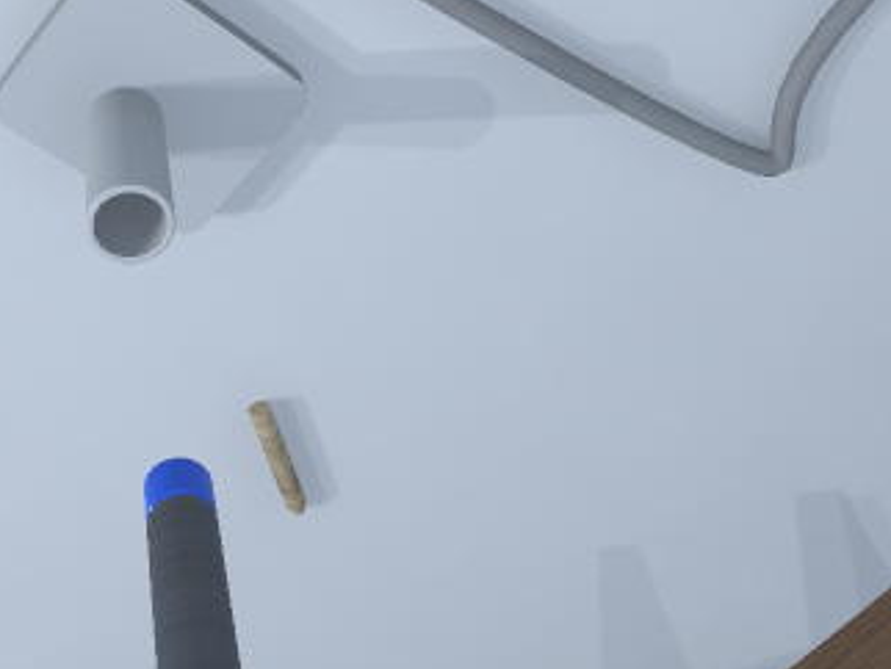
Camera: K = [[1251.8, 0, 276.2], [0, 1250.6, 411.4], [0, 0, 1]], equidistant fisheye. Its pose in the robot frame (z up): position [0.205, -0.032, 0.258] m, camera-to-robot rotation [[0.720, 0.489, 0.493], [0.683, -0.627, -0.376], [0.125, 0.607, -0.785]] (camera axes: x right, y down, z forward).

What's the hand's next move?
Swing the grasped pen's rear end 8° away from the viewer, pivoting on its leading end. Move the grasped pen 4.0 mm to the left and 14.4 mm away from the viewer. Then guide it straight in.

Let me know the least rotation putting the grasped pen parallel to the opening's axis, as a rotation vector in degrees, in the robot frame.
[6, 5, 0]

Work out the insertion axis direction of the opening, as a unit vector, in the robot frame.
[0.00, 0.00, -1.00]

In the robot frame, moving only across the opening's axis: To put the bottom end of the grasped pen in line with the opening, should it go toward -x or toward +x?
+x

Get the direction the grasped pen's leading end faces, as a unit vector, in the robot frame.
[0.09, -0.10, -0.99]

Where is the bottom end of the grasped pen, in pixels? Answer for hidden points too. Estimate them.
(177, 482)

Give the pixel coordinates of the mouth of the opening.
(130, 225)

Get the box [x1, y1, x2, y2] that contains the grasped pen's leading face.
[152, 460, 203, 503]

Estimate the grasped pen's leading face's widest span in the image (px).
52

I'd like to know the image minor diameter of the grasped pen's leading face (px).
43

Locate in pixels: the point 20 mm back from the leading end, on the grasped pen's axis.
(189, 584)

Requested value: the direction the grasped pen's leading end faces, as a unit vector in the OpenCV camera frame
[-0.13, -0.50, 0.86]

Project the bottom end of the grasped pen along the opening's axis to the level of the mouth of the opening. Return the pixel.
(147, 154)
